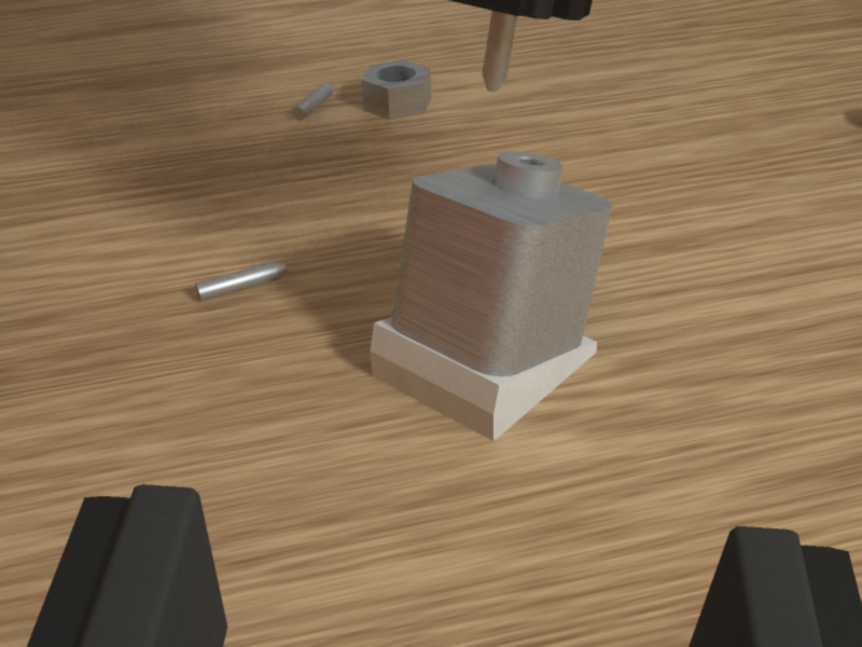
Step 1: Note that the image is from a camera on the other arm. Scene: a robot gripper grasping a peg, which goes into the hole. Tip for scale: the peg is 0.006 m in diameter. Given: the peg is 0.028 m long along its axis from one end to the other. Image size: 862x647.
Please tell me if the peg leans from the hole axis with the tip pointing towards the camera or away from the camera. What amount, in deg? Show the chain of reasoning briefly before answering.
If it were straight, the peg would be seen about 80° from end-on
It's seen about 72° from end-on
Its rear end leans 80 - 72 = 8° towards the camera, so its tip points away from the camera
Answer: 8 degrees away

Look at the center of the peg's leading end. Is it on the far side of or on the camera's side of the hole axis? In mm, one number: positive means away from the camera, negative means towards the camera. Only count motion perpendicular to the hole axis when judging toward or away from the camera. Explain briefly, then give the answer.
Tip at (492, 90), hole at (530, 161)
Gap along the axis ≈ 20.7 mm
Pushed straight in, it lands at (477, 173)
Its miss has a component of 21.8 px towards the camera
Scale that way ≈ 0.98 px/mm
Offset = 21.8 / 0.98 = 22.2 mm
Answer: -22.2

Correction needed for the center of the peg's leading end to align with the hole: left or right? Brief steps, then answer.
Tip at (492, 90), hole at (530, 161)
Gap along the axis ≈ 20.7 mm
Pushed straight in, it lands at (477, 173)
Its miss has a component of 49.8 px left
Scale that way ≈ 3.93 px/mm
Offset = 49.8 / 3.93 = 12.7 mm
Answer: right

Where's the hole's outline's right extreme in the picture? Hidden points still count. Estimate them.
(543, 163)

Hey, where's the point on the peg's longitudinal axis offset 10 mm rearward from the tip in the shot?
(498, 48)

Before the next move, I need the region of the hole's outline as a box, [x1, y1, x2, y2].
[517, 157, 543, 165]

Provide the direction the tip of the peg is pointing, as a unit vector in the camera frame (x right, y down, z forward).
[-0.13, 0.85, 0.51]

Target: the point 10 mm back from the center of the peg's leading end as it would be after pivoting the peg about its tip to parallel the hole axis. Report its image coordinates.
(499, 47)
